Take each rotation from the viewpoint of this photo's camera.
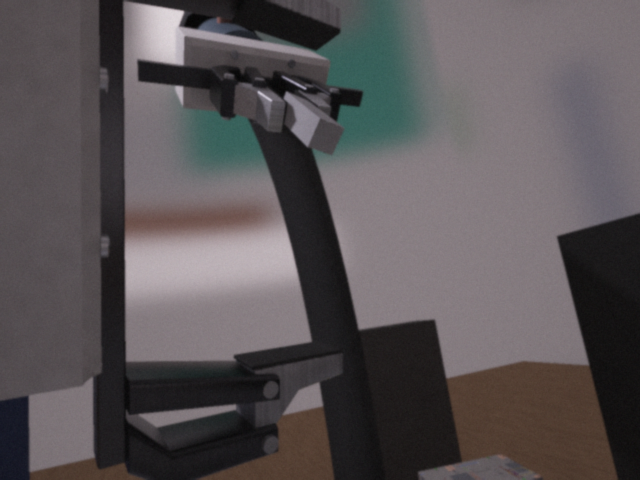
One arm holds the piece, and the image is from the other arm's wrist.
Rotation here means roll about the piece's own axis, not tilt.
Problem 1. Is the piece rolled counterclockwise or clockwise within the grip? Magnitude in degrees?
Clockwise, 14.5°
